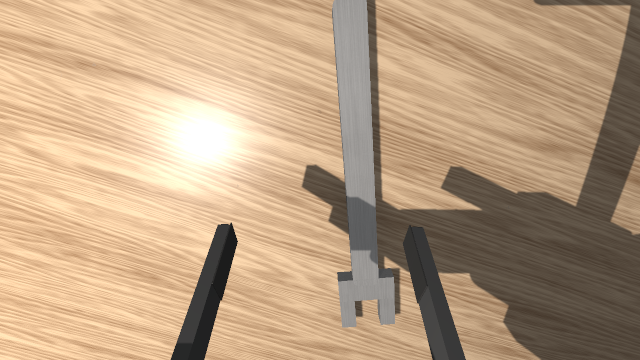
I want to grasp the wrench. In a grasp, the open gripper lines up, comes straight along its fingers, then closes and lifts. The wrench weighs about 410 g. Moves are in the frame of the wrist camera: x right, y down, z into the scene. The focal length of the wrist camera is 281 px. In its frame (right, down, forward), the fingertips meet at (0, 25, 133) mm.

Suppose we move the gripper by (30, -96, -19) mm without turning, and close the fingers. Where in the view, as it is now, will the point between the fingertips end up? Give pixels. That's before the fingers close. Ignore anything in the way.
(394, 6)

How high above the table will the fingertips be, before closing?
55 mm

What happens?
The fingers miss it, and close on air.

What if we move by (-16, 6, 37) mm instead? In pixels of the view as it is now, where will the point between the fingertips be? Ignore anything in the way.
(293, 231)

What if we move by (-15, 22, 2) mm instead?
(288, 279)

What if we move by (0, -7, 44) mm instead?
(320, 209)

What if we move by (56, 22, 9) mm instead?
(431, 274)

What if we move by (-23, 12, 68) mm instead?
(288, 232)

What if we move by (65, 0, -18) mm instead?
(480, 241)

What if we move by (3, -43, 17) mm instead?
(326, 147)

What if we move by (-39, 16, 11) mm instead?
(244, 261)
